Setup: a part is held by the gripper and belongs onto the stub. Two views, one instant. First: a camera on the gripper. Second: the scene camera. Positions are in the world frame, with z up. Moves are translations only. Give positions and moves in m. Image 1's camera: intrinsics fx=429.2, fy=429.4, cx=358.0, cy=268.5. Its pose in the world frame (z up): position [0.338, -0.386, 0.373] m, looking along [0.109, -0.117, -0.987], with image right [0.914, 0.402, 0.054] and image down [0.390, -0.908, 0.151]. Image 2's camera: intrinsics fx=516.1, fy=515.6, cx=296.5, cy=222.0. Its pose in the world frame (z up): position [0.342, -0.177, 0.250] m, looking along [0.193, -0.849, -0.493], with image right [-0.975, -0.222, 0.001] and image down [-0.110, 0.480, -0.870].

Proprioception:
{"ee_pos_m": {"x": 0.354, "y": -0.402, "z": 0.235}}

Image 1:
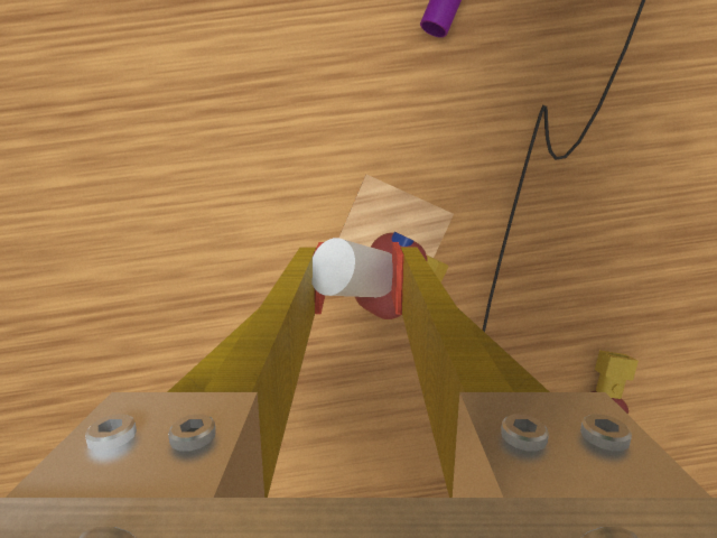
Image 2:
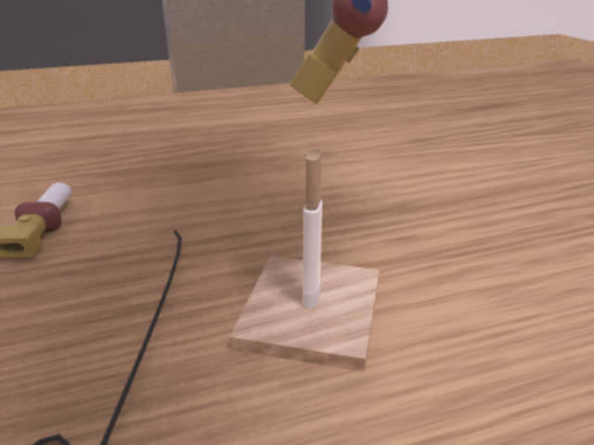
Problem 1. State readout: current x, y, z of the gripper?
{"x": 0.354, "y": -0.402, "z": 0.235}
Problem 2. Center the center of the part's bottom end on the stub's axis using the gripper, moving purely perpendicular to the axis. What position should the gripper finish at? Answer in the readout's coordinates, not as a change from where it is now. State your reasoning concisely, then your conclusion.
Now at {"x": 0.354, "y": -0.402, "z": 0.235}
Move by {"x": -0.004, "y": 0.005, "z": 0.000}
x: 0.354 - 0.004 = 0.350
y: -0.402 + 0.005 = -0.397
z: 0.235 + 0.000 = 0.235
Answer: {"x": 0.350, "y": -0.397, "z": 0.235}
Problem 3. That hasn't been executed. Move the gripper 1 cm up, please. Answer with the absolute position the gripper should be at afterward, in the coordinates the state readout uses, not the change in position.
{"x": 0.354, "y": -0.402, "z": 0.245}
